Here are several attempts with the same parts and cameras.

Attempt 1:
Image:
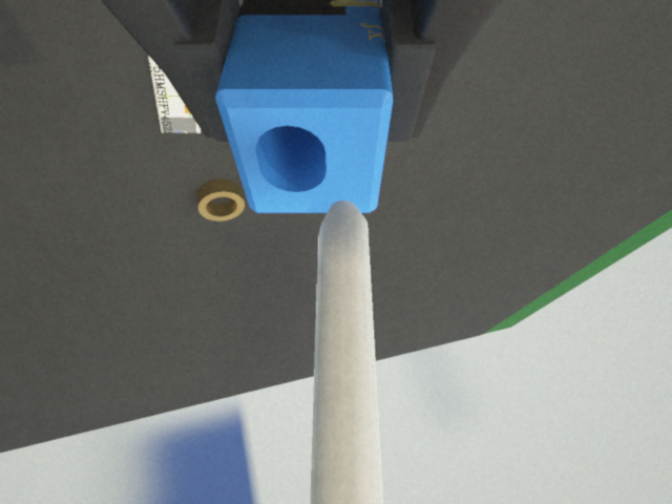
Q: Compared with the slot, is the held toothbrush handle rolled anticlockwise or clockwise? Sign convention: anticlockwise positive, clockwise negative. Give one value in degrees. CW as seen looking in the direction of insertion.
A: -10
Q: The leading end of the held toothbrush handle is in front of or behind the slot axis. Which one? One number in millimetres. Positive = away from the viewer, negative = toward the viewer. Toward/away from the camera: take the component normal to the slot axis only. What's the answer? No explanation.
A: -0.8
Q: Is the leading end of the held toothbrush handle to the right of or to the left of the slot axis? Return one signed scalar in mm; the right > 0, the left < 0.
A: 9.0
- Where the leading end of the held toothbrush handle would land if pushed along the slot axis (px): [341, 161]

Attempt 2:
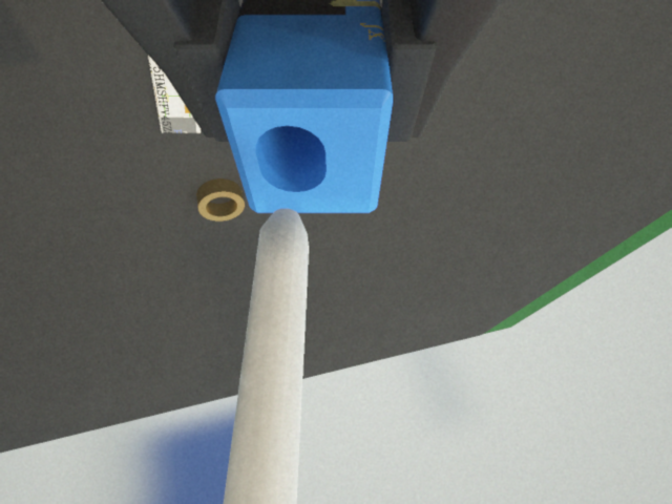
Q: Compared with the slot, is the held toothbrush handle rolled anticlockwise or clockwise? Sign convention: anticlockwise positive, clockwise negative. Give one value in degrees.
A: 0
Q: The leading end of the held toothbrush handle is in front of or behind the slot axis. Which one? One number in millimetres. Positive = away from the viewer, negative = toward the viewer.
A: 0.0
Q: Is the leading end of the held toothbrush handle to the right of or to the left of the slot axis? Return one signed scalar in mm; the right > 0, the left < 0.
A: 0.0
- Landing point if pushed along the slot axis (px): [292, 162]

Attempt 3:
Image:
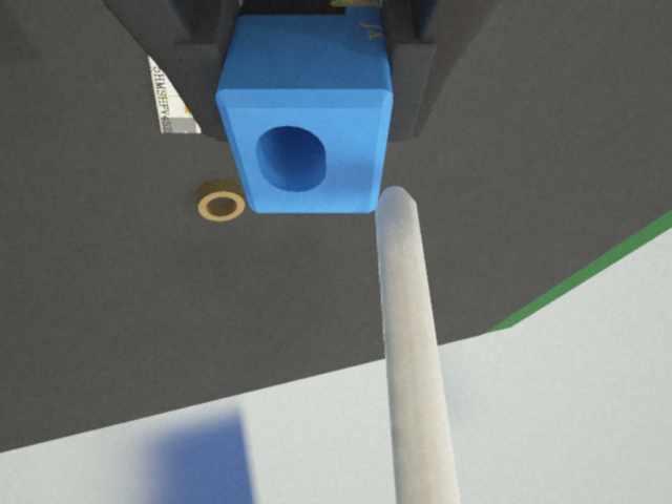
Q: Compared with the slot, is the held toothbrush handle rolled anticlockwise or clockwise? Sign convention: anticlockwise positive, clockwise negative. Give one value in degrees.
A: 6
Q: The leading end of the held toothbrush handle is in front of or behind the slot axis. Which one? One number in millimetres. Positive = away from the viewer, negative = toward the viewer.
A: 5.1
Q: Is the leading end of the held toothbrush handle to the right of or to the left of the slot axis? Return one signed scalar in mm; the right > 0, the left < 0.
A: 18.8
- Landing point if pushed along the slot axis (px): [391, 179]

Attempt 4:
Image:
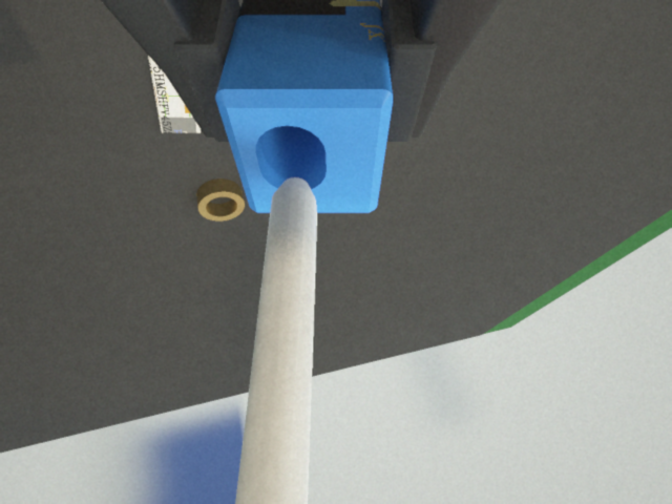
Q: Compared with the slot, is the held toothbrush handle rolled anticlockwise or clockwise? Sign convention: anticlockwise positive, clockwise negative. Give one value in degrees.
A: 0
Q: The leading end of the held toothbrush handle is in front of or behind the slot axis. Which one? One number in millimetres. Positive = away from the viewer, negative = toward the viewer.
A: -0.2
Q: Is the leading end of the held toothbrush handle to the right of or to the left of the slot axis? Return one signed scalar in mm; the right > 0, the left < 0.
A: 1.2
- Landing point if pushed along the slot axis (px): [298, 162]

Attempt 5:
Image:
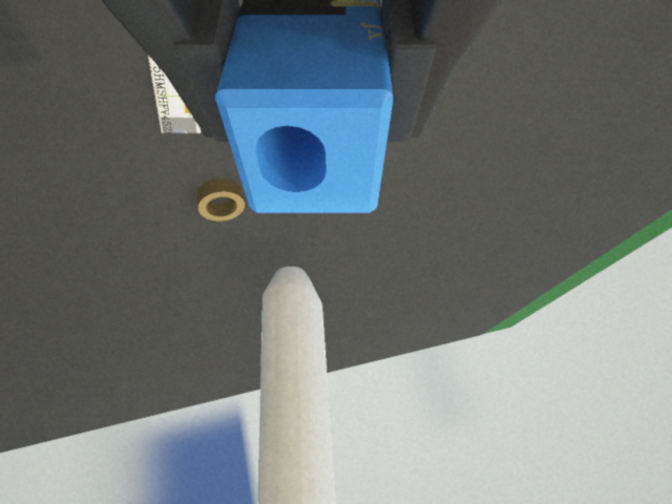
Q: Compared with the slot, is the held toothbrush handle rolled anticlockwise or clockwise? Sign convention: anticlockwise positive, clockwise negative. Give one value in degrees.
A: 14
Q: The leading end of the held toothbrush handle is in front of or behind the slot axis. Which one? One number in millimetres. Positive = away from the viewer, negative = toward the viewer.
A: 0.1
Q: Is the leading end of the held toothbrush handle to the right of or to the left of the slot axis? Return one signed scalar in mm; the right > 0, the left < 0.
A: 1.6
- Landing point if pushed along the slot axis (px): [300, 163]

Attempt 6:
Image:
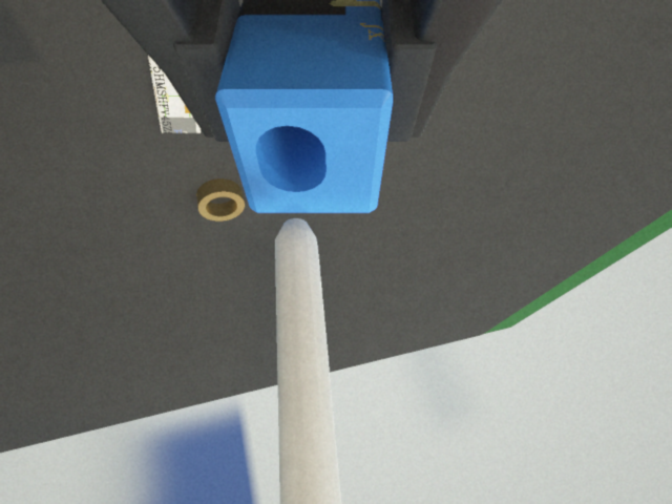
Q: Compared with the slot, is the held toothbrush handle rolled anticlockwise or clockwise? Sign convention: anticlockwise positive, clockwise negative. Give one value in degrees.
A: 2
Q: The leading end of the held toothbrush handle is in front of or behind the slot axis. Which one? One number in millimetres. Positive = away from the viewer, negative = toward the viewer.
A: 6.3
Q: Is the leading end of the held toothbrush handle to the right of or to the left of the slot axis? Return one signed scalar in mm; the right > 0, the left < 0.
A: 1.7
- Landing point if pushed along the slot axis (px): [299, 186]

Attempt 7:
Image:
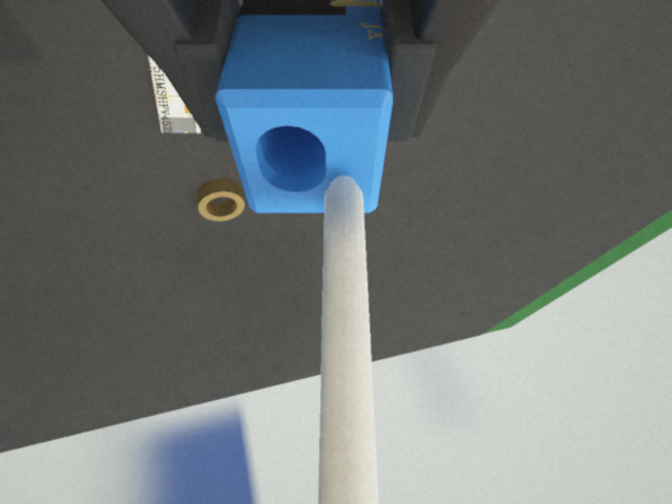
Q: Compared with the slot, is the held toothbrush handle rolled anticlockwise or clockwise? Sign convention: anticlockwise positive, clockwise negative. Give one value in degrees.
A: 1
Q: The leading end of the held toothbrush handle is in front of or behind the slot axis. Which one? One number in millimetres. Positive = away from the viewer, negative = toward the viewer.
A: 6.0
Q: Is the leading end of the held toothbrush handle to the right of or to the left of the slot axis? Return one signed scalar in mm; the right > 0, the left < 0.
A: 10.0
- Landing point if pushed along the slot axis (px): [343, 186]

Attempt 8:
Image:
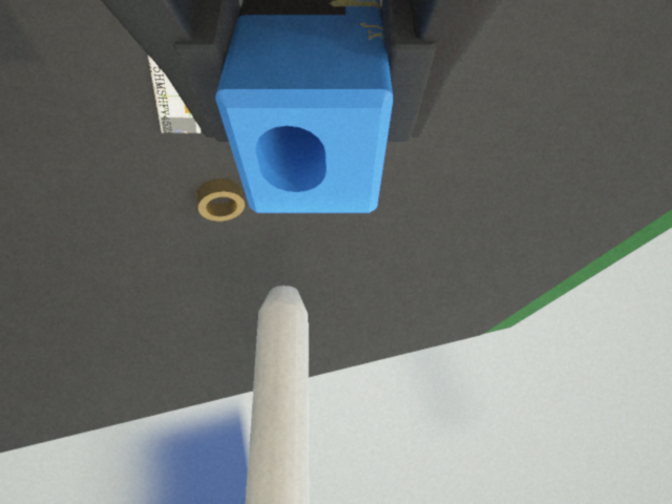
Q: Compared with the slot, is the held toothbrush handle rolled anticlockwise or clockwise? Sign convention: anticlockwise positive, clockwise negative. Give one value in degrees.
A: -2
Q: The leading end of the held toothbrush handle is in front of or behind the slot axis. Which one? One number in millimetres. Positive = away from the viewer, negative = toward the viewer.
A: 4.6
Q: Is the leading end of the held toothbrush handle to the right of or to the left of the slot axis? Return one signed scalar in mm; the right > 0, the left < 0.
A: 0.7
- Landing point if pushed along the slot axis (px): [294, 179]
